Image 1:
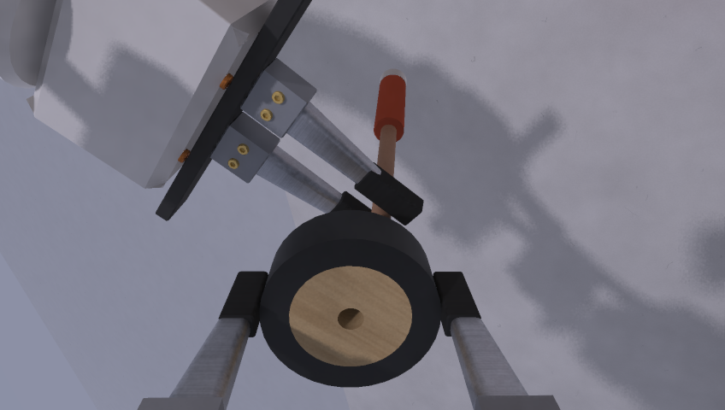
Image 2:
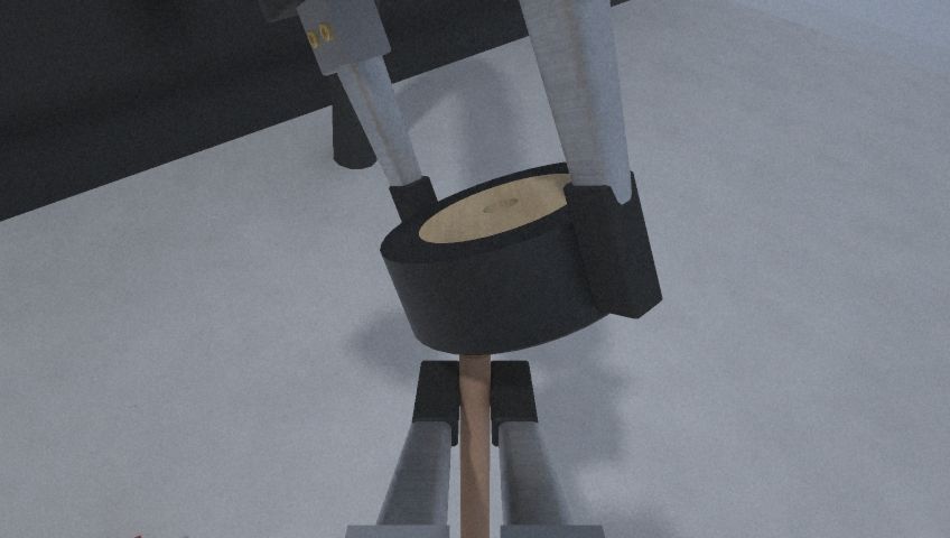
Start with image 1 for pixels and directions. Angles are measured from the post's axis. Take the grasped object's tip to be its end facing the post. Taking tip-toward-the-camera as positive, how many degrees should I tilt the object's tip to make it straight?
18 degrees

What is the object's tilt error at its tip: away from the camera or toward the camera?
The tip is off by 18° away from the camera.

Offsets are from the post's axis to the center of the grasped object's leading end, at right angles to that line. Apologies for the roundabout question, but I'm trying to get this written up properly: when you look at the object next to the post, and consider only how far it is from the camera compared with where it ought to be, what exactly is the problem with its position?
It's too far from the camera

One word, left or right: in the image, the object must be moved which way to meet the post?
right

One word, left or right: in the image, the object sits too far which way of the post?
left

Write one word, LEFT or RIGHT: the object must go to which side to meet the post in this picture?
RIGHT

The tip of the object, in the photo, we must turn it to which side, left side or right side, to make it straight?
right

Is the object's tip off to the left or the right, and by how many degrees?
The left, 5°
